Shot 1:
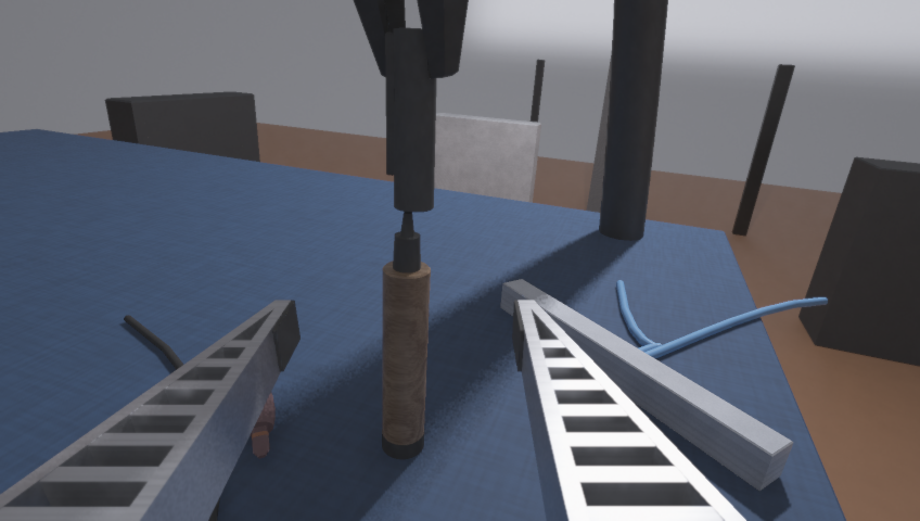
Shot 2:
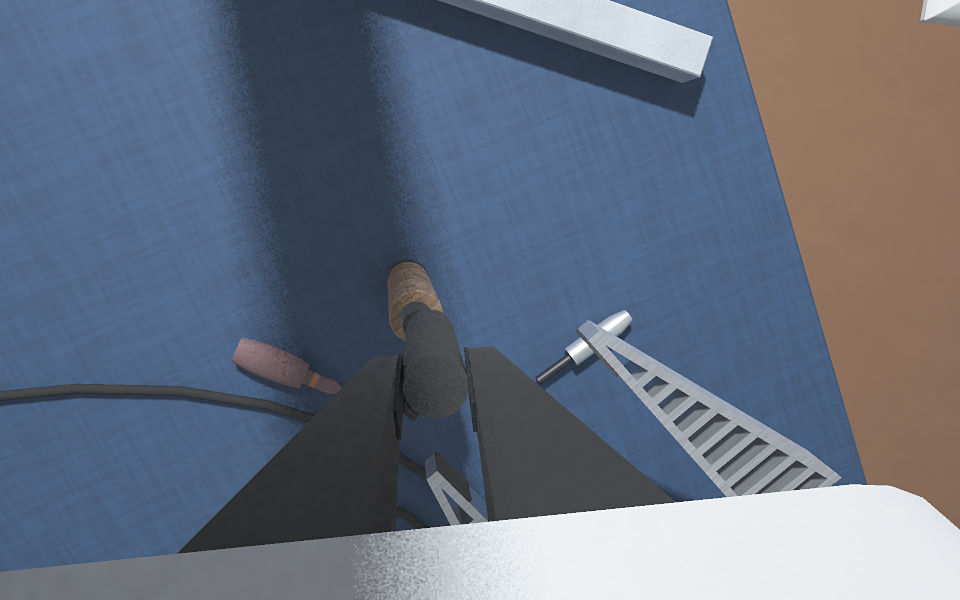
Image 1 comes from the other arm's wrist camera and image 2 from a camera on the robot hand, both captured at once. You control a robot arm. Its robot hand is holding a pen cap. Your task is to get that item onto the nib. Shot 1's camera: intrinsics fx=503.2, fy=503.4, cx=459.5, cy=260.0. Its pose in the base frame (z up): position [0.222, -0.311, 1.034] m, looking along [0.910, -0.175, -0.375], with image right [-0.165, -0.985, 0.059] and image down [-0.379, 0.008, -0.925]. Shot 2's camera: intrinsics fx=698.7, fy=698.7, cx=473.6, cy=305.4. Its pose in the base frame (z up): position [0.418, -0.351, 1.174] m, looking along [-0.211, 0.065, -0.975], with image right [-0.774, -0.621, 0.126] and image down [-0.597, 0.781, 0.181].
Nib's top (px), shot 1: (407, 212)
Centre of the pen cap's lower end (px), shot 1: (413, 207)
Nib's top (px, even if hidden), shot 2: (419, 331)
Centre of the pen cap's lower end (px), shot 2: (429, 332)
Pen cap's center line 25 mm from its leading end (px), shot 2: (432, 353)
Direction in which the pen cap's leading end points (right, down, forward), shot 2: [-0.08, -0.16, 0.98]
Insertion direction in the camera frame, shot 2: [-0.13, -0.18, 0.98]
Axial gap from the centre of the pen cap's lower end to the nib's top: 2 mm
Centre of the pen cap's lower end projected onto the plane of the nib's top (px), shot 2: (429, 330)
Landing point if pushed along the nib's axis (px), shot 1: (413, 214)

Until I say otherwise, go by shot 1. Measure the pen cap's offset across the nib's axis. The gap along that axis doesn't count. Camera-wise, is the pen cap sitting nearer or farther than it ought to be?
nearer

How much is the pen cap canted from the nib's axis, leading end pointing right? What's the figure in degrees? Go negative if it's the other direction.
1

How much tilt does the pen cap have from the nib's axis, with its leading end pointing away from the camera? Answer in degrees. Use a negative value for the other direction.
-2

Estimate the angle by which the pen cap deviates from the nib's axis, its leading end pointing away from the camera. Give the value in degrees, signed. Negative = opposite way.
-2

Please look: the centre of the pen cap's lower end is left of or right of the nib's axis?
Right

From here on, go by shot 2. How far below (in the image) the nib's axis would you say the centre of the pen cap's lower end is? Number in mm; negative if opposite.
0
